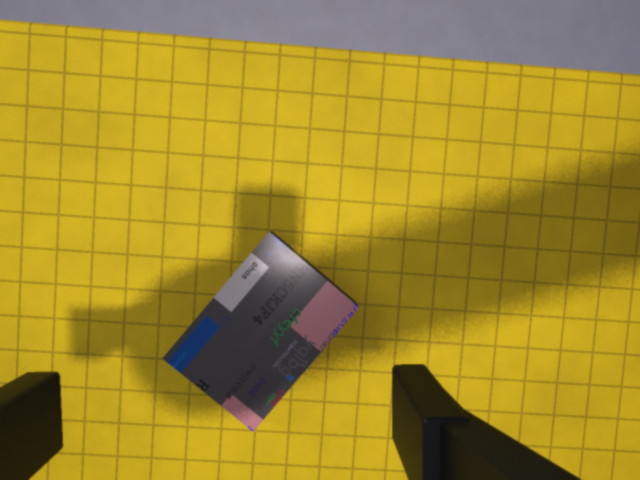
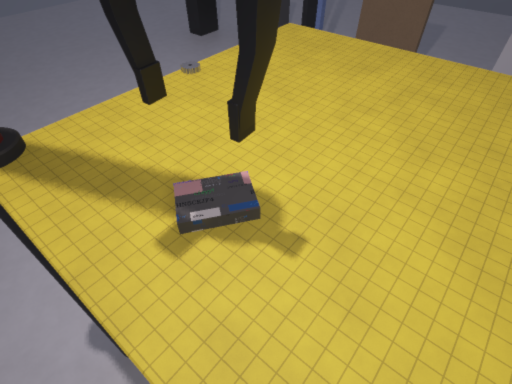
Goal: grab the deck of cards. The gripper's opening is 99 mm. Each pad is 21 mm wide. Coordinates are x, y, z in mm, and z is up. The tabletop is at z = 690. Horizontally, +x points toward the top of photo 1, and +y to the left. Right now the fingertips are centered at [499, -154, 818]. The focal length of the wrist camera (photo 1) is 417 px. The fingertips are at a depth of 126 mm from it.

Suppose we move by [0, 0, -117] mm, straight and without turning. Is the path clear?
No
